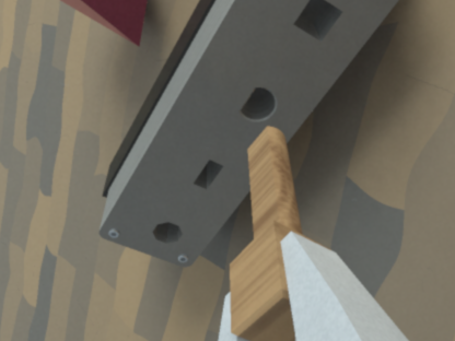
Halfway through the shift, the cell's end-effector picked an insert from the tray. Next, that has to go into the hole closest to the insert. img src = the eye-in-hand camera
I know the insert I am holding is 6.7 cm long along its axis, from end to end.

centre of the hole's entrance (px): (257, 104)
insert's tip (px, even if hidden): (266, 142)
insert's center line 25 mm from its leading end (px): (272, 195)
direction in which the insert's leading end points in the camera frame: [-0.03, -0.64, 0.76]
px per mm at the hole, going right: 3.0
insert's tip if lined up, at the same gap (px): (263, 141)
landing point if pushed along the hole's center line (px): (259, 105)
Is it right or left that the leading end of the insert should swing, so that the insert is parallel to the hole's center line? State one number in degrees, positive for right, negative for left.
-1
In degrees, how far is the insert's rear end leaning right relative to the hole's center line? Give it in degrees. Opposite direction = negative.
-1
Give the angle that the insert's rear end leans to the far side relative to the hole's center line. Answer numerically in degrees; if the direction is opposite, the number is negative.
0
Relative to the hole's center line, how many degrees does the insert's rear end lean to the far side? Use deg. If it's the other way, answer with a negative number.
0
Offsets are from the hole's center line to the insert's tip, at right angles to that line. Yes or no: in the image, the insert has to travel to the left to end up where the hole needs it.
Yes
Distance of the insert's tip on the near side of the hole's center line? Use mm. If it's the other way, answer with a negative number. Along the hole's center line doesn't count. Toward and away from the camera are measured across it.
-0.3
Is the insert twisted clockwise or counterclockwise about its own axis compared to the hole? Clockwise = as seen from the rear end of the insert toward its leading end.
clockwise
